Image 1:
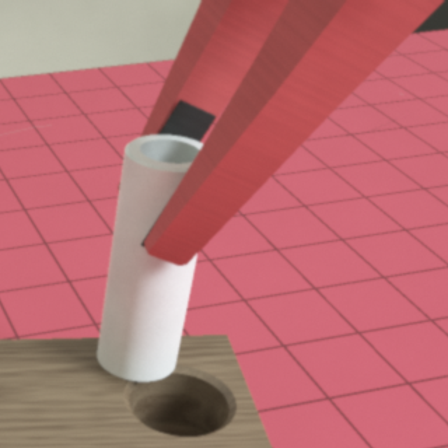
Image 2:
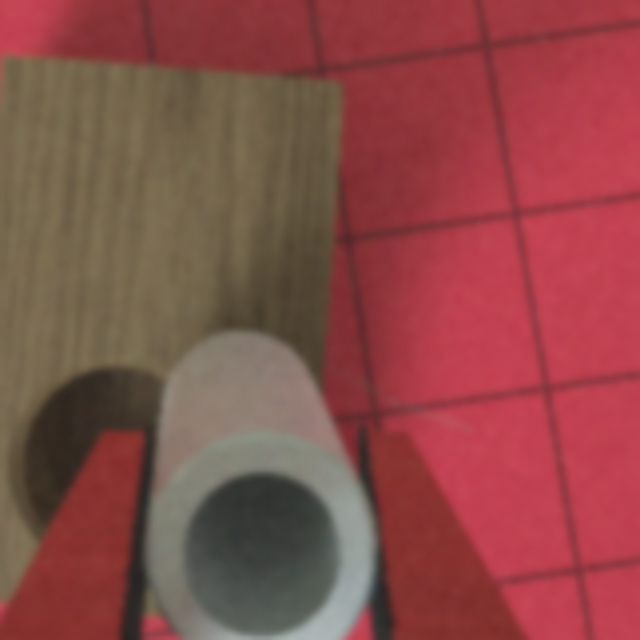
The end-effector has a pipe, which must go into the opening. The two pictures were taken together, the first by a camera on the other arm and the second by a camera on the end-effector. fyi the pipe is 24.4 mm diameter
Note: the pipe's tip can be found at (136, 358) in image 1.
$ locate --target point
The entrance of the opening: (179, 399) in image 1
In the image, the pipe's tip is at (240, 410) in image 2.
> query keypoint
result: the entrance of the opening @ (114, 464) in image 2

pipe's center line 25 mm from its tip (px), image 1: (147, 289)
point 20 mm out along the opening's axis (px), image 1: (188, 345)
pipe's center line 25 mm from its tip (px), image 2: (246, 450)
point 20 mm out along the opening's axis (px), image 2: (99, 494)
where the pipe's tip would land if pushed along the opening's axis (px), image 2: (240, 409)
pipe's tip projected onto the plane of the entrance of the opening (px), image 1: (135, 360)
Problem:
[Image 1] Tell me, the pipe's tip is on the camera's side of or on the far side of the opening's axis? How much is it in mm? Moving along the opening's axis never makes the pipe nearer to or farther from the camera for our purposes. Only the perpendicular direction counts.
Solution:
15.9 mm to the far side
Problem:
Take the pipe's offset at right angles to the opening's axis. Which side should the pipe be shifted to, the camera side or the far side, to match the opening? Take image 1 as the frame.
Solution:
The camera side, 15.9 mm.
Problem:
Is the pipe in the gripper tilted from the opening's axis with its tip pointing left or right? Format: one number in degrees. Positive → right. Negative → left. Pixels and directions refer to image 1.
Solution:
-1.8
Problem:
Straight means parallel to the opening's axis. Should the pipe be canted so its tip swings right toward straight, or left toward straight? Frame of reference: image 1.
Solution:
Right
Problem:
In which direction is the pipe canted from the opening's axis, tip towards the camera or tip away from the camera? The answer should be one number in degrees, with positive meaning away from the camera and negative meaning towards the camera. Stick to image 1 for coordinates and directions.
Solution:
-3.3
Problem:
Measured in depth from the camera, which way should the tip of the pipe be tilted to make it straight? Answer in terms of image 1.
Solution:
Away from the camera
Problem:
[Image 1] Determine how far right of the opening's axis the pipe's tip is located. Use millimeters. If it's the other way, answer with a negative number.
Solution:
-14.7
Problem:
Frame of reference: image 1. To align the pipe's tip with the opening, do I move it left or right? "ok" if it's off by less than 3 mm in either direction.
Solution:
right
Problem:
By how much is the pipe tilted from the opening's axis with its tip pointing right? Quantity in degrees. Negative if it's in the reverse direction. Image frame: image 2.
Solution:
-2.4
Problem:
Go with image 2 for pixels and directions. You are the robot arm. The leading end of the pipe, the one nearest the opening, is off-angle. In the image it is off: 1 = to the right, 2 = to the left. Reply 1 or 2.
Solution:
2
